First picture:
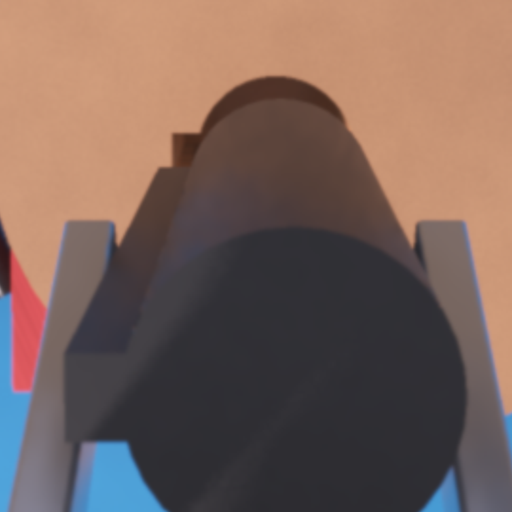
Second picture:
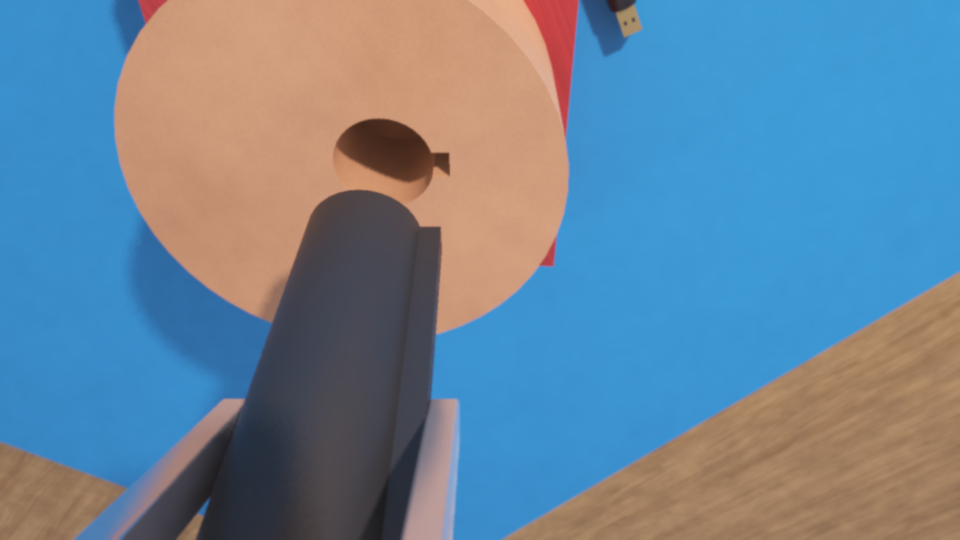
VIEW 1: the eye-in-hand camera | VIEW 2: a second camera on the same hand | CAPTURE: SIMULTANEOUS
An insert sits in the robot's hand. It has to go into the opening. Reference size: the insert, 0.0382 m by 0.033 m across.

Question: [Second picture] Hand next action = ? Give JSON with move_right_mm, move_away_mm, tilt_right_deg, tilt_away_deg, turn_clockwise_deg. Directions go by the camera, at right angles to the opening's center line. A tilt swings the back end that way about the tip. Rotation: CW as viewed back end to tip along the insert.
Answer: {"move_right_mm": 0.1, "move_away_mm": 0.0, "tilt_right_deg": 0, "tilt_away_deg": 0, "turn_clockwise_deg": 0}
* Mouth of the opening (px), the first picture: (275, 154)
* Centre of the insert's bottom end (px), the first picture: (280, 190)
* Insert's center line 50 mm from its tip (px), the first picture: (284, 258)
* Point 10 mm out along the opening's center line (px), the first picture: (276, 161)
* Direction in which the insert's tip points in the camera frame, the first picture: [0.00, -0.07, 1.00]
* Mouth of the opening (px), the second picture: (383, 164)
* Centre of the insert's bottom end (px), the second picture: (365, 238)
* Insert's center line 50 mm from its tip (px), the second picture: (335, 370)
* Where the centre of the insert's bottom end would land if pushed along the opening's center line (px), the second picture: (383, 164)
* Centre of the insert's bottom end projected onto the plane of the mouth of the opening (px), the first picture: (276, 154)
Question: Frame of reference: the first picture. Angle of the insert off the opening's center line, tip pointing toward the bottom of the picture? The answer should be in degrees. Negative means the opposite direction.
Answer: 0
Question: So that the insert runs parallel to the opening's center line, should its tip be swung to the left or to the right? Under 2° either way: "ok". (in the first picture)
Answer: ok
